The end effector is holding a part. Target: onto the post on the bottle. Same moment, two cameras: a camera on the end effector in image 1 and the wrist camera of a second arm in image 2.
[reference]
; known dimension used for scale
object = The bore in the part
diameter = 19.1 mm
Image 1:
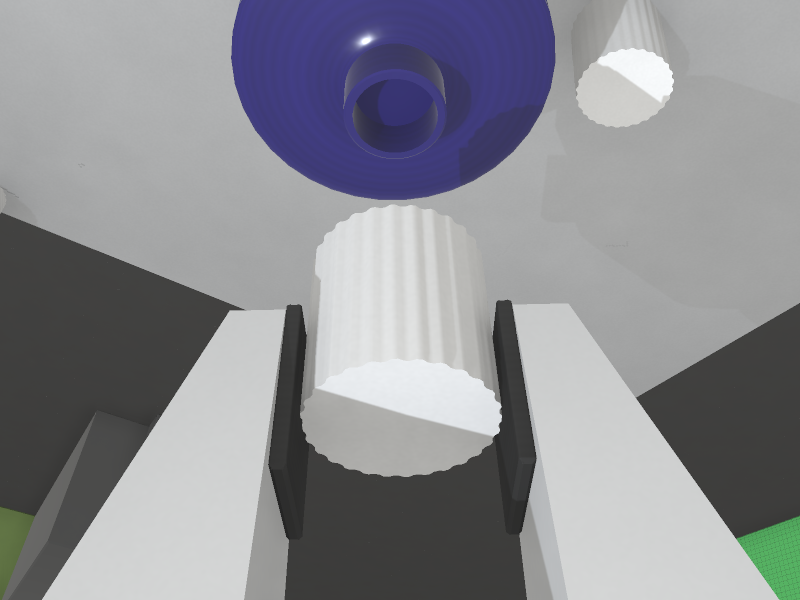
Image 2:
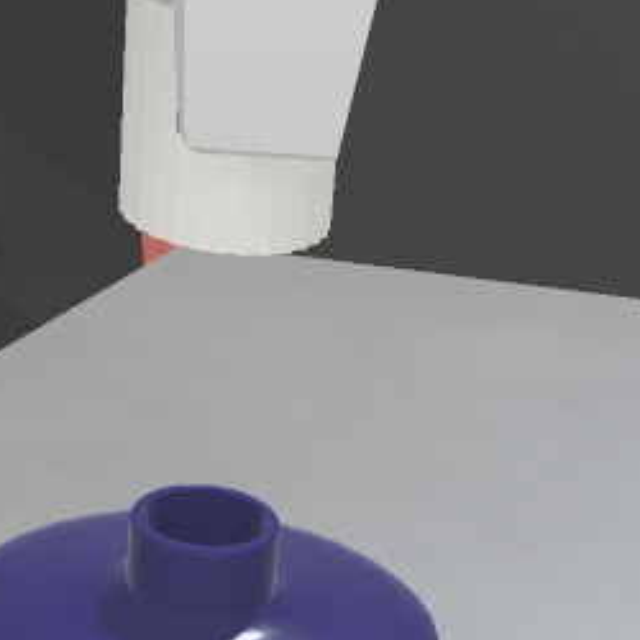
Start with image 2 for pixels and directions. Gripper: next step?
It's lined up and straight, so push it straight on.
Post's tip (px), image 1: (395, 117)
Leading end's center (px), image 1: (398, 270)
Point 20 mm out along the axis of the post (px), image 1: (396, 185)
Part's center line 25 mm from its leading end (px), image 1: (401, 413)
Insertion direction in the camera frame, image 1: [-0.02, -0.71, 0.70]
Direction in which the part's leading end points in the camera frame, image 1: [-0.02, -0.72, 0.70]
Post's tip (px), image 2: (205, 517)
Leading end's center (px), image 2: (225, 215)
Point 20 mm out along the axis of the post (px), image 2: (216, 370)
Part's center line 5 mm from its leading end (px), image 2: (228, 174)
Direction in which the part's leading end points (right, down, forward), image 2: [-0.17, 0.84, 0.52]
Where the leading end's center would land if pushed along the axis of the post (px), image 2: (204, 516)
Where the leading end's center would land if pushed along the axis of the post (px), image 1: (394, 117)
